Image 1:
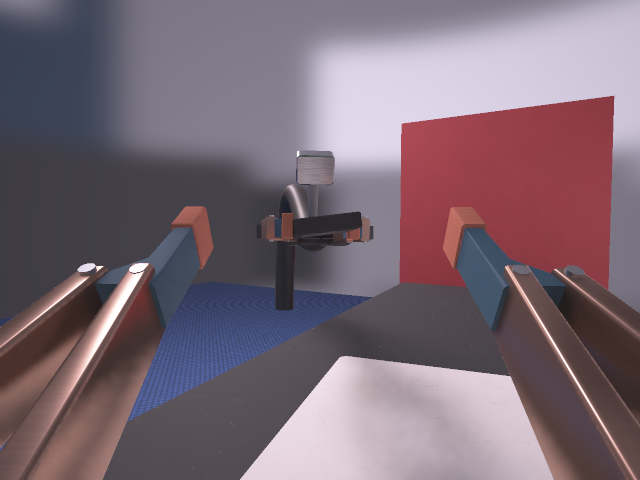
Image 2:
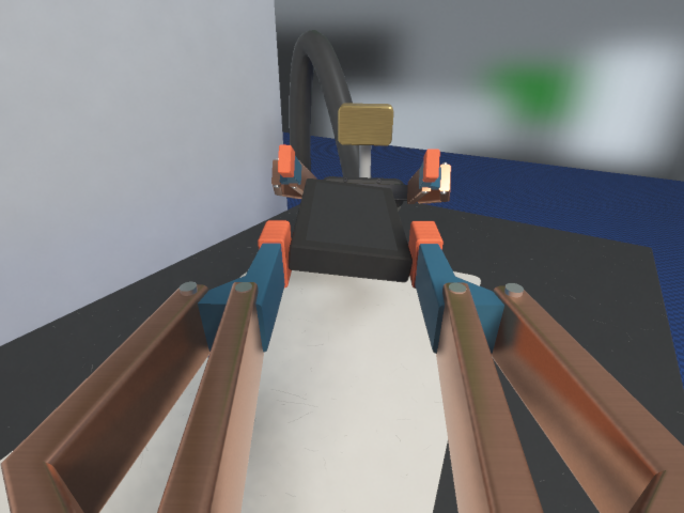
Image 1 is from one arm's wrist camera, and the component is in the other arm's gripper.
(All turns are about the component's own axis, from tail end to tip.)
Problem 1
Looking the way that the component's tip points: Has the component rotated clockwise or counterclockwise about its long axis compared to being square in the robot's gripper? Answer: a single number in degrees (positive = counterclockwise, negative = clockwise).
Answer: -8
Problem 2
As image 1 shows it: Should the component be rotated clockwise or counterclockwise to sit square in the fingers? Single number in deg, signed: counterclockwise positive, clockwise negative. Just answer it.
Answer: -8
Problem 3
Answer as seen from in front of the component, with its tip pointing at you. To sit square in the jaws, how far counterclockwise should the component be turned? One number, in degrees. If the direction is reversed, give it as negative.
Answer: -8
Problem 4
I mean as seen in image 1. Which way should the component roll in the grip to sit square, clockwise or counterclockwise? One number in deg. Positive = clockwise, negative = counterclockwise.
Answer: 8
